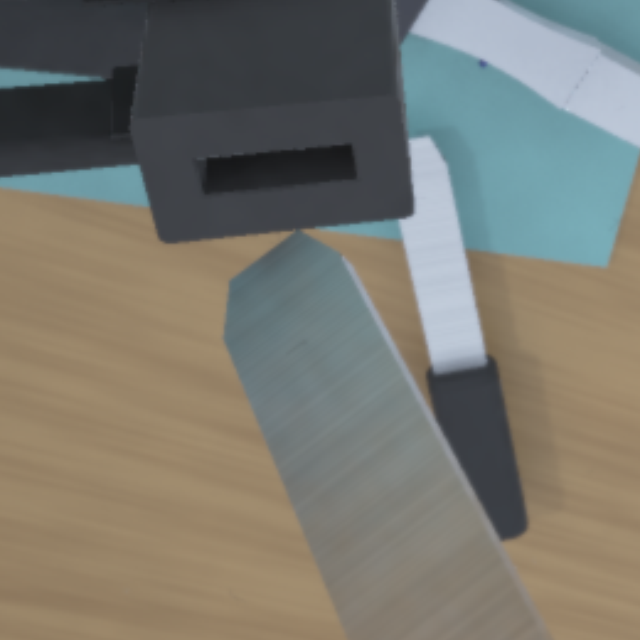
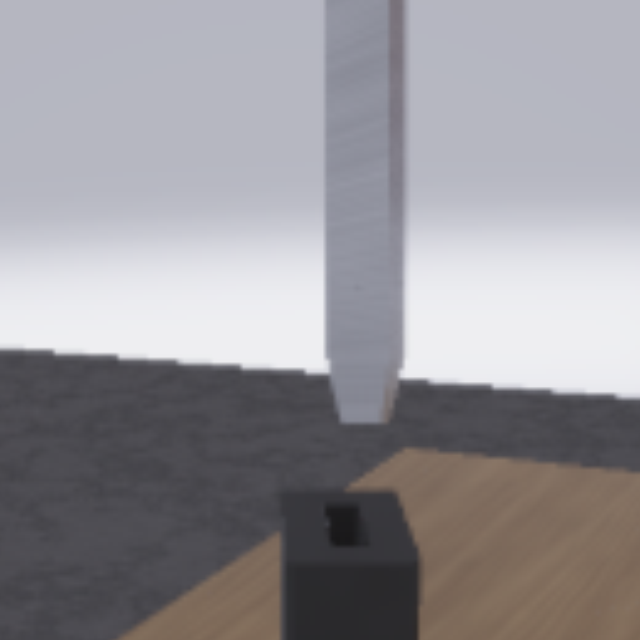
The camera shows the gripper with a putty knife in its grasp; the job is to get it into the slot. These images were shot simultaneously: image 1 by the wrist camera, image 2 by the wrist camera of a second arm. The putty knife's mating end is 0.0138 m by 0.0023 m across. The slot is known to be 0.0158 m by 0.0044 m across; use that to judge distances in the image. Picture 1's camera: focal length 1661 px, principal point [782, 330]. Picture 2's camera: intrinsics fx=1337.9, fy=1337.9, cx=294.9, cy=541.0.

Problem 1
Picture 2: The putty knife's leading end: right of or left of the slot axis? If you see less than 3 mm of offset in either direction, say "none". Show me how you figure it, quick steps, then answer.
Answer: Tip at [364, 424], slot at [345, 523]
Gap along the axis ≈ 12.9 mm
Pushed straight in, it lands at [362, 526]
Its miss has a component of 17.1 px right
Scale that way ≈ 8.16 px/mm
Offset = 17.1 / 8.16 = 2.1 mm
Answer: none
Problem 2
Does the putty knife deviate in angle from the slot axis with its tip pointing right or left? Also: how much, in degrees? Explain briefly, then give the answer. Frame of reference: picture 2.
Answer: Tip at [364, 424]
30 mm back along its center line: [364, 166]
If it were straight, that would be at [370, 163]
The difference has a component of 5.7 px left
At about 8.79 px/mm, that's 5.7 / 8.79 = 0.6 mm
Its tail end leans asin(0.6 / 30) = 1° that way, so its tip points right
Answer: 1 deg right
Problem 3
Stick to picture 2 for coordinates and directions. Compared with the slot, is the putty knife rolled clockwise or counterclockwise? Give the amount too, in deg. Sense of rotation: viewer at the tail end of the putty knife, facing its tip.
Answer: 28 deg counterclockwise
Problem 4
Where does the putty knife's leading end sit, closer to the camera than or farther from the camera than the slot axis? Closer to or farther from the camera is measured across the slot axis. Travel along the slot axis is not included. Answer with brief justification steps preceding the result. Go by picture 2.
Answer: Picture 2: tip at [364, 424], slot at [345, 523]
Picture 1: tip at [267, 258], slot at [277, 170]
Let g be the gap along the axis, d the offset away from picture 2's camera, and s the offset to the right in picture 2
s ≈ 2.1 mm
In picture 2 it looks 11.8 mm out along the axis: 0.94 g + 0.33 d = 11.8
In picture 1 it looks -0.8 mm across the axis (right is positive): 1.0 d + 0.09 s = -0.8
Solving: g = 12.9 mm, d = -1.0 mm
Answer: Closer
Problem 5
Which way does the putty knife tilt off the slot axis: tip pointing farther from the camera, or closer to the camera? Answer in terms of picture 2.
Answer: Closer
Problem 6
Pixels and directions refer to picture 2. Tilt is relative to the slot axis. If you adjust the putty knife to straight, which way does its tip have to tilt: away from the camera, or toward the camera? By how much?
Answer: Away from the camera, 15 degrees
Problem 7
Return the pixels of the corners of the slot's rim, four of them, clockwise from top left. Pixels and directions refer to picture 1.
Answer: [195, 160], [351, 145], [357, 180], [203, 196]
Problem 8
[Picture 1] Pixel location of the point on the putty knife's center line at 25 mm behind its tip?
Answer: [337, 406]
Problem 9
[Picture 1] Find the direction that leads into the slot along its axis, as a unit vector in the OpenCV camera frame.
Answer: [-0.22, -0.61, 0.76]
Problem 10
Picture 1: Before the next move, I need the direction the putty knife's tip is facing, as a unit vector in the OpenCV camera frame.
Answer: [-0.46, -0.56, 0.69]
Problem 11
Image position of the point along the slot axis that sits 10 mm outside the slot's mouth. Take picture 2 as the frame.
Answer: [346, 445]
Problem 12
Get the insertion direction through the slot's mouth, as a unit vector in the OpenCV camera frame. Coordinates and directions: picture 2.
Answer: [0.00, 0.94, 0.35]
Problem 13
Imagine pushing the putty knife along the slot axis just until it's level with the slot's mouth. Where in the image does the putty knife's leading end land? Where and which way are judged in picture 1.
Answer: [269, 187]
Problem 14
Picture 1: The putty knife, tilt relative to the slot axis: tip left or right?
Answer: Left
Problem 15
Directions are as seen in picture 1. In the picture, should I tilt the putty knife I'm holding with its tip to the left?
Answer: No
